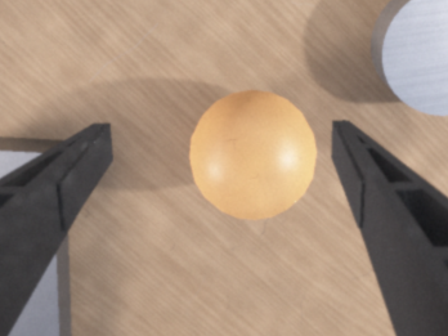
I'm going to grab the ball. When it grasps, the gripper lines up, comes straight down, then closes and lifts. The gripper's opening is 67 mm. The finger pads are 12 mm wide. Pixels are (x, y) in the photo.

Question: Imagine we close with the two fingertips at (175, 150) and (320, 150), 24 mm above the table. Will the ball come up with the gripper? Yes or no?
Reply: Yes
